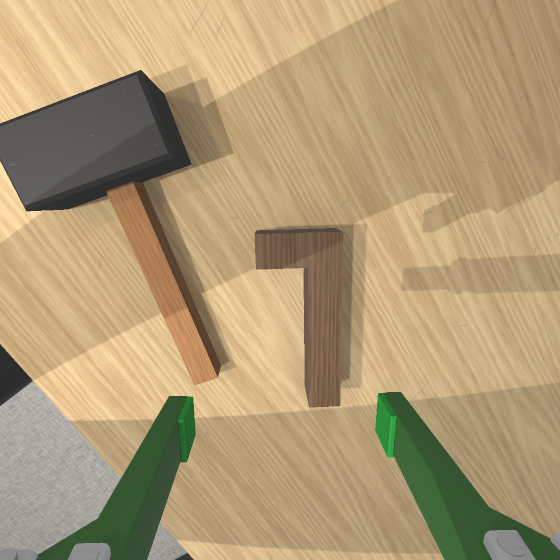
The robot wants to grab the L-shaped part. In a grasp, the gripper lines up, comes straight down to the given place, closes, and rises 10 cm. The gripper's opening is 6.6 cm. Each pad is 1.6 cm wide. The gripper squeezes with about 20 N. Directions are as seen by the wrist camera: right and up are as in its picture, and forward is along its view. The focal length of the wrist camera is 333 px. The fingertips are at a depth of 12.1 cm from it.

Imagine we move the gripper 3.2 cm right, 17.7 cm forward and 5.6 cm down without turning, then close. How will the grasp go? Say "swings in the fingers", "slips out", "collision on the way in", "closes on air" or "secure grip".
secure grip
